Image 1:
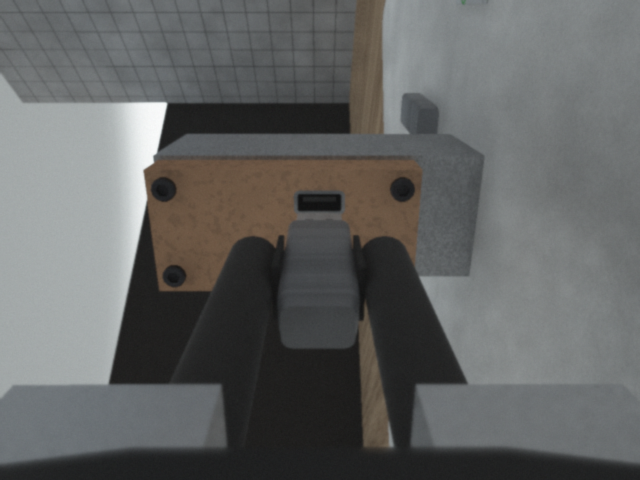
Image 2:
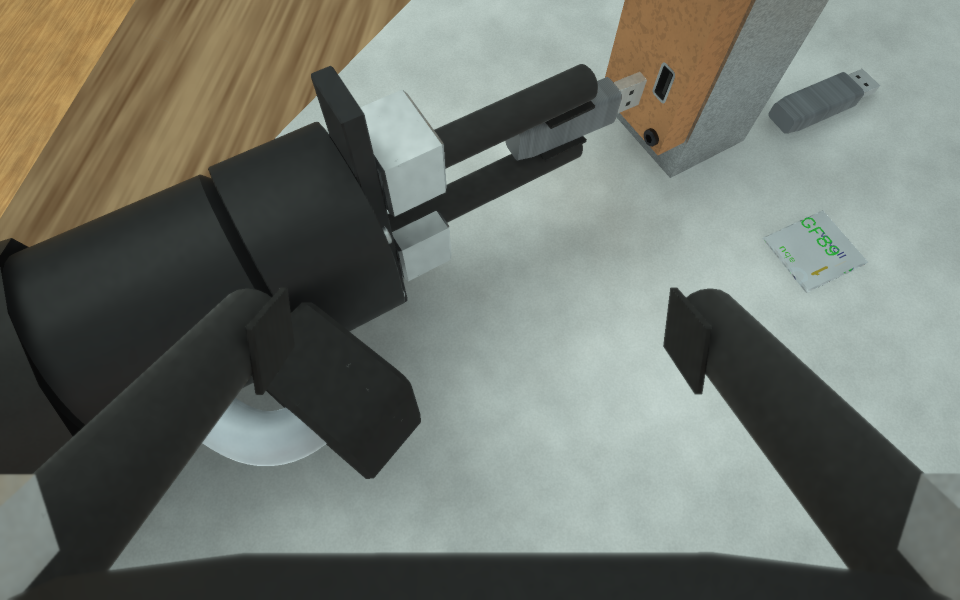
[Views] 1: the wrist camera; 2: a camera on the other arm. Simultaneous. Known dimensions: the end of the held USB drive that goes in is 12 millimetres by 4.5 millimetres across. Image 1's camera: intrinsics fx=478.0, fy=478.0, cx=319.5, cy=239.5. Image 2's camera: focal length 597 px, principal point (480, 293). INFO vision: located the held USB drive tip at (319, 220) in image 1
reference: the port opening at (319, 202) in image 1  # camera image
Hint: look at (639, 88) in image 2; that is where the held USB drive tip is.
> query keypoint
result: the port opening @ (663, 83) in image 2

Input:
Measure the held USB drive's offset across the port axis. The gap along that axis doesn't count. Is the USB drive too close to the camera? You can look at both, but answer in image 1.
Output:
No.
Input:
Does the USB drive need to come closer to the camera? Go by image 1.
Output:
Yes.
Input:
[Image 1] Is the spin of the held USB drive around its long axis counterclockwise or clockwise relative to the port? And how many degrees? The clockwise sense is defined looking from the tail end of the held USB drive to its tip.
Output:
0°
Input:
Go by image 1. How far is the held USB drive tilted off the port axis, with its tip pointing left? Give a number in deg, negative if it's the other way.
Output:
0
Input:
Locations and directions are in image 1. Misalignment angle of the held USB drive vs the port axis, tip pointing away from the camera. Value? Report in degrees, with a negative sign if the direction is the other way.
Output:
-2
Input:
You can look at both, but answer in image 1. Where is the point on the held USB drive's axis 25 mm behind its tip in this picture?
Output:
(318, 261)
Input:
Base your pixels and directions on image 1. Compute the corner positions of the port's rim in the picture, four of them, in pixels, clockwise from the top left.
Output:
(297, 194), (341, 194), (341, 211), (297, 211)
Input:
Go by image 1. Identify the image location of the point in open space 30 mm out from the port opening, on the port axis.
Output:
(319, 241)
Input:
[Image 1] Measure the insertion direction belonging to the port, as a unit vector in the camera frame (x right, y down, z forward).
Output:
[0.00, -0.37, 0.93]
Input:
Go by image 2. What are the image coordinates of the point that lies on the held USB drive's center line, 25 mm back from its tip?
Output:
(579, 113)
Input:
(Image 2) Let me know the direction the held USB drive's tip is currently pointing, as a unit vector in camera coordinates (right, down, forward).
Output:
[0.88, -0.42, 0.22]
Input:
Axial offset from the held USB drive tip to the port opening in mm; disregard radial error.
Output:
8.9 mm
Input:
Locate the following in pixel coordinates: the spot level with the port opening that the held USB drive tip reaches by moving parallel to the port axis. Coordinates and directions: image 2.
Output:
(659, 79)
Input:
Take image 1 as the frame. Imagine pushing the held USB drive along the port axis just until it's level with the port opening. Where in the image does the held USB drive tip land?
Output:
(319, 210)
